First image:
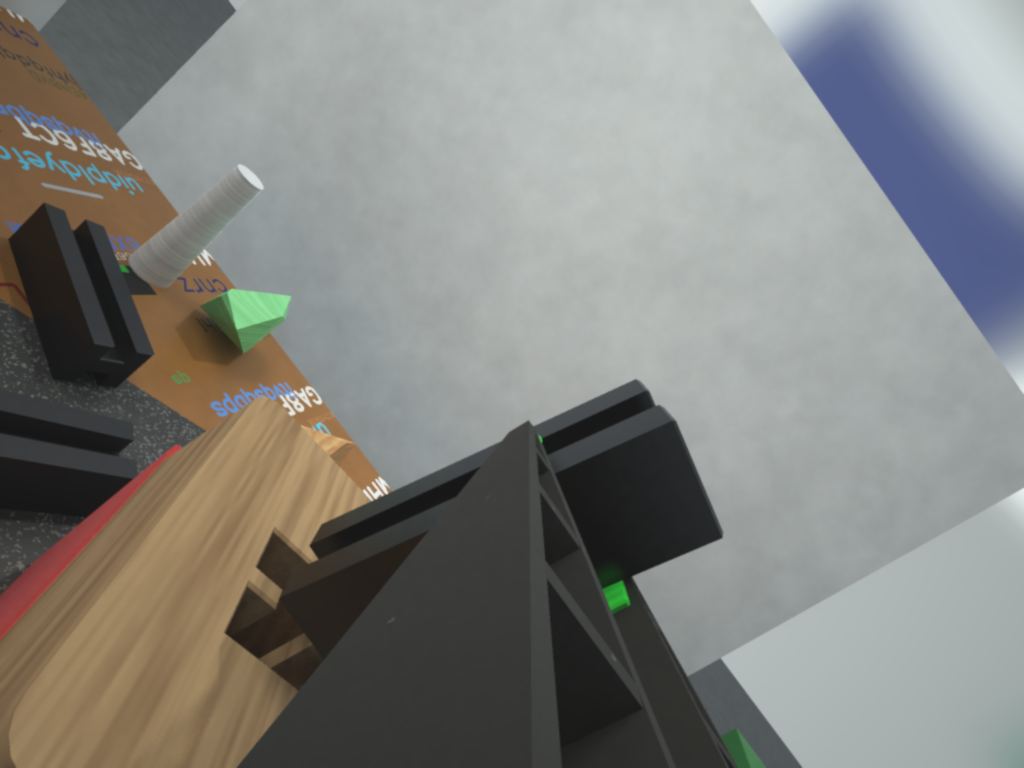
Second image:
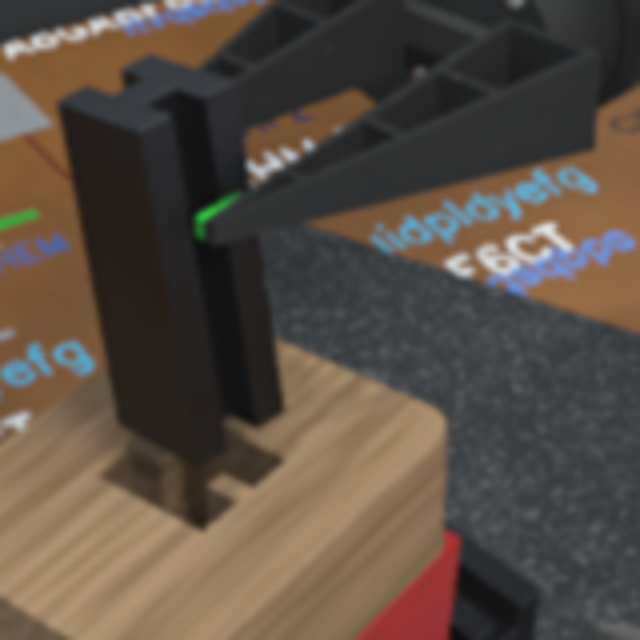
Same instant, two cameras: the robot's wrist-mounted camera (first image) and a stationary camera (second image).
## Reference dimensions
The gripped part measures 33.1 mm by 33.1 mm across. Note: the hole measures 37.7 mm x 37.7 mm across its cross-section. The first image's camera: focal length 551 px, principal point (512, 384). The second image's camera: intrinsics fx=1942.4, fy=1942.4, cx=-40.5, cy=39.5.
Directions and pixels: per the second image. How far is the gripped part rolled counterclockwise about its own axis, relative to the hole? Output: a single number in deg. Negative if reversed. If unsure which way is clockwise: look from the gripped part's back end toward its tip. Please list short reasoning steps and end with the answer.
Across its tip, its midline runs from (159, 447) to (242, 394)
Matched to the hole, that would run from (165, 450) to (235, 392)
So it's rolled about 8° clockwise
So: -8

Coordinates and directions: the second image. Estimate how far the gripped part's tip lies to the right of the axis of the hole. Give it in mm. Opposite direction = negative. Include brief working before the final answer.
Tip at (201, 420), hole at (190, 464)
Gap along the axis ≈ 13.3 mm
Pushed straight in, it lands at (203, 458)
Its miss has a component of 12.8 px right
Scale that way ≈ 3.59 px/mm
Offset = 12.8 / 3.59 = 3.6 mm
So: 3.6

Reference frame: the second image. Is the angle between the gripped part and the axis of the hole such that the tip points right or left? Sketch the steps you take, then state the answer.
Tip at (201, 420)
50 mm back along its center line: (174, 265)
If it were straight, that would be at (194, 270)
The difference has a component of 19.3 px left
At about 3.76 px/mm, that's 19.3 / 3.76 = 5.1 mm
Its back end leans asin(5.1 / 50) = 6° that way, so its tip points right
So: right

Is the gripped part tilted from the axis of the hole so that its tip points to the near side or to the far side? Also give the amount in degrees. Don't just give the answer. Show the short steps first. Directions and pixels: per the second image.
If it were straight, the gripped part would be seen about 52° from end-on
It's seen about 56° from end-on
Its back end leans 56 - 52 = 4° to the far side, so its tip points to the near side
So: near side, 4°

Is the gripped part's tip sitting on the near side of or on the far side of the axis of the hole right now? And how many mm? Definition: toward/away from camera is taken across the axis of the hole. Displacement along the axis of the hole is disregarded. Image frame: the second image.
far side, 2.8 mm

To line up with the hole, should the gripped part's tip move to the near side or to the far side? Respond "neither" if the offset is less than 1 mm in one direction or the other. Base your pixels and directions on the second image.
near side
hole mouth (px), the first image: (301, 615)
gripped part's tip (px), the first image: (332, 604)
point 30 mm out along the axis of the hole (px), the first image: (385, 567)
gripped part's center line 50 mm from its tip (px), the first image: (495, 532)
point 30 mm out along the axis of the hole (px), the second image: (186, 378)
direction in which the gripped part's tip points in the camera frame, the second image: [0.19, 0.91, 0.38]
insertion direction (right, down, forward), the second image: [0.09, 0.89, 0.45]
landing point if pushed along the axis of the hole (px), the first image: (295, 626)

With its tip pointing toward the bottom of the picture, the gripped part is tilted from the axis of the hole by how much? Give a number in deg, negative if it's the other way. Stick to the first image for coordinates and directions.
-6

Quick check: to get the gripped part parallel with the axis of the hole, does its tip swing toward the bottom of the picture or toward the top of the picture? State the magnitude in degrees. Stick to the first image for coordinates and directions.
down, 6°
